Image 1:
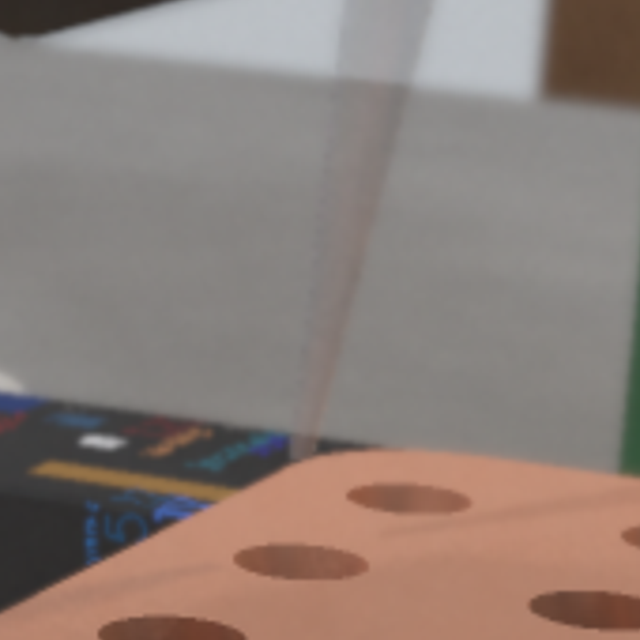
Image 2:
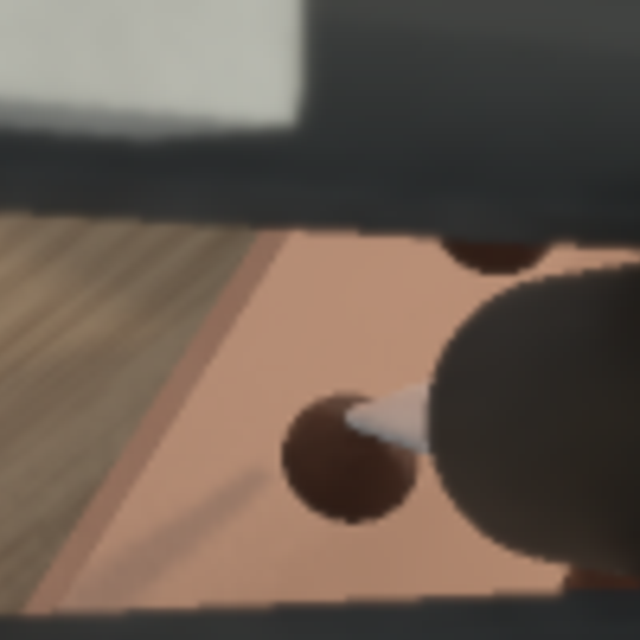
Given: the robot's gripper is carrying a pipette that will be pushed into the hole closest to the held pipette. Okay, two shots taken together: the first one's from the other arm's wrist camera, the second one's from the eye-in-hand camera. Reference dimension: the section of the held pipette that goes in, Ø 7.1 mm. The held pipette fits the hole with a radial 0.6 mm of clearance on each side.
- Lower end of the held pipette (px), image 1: [300, 455]
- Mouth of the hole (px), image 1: [300, 562]
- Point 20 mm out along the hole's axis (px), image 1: [322, 230]
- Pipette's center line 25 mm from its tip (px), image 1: [374, 71]
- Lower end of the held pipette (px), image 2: [358, 417]
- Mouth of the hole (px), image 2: [350, 458]
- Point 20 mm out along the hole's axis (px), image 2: [397, 336]
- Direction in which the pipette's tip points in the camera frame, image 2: [-0.31, 0.00, 0.95]
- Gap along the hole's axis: 6.5 mm
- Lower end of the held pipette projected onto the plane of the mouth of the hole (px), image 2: [344, 454]
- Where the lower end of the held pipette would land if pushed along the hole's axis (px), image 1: [293, 560]

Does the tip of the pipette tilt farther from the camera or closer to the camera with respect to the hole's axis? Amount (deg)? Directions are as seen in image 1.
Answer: Farther, 19.4°

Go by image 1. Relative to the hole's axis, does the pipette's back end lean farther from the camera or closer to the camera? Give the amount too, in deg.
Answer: Closer, 19.4°

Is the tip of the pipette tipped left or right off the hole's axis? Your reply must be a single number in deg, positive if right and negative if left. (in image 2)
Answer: -10.2
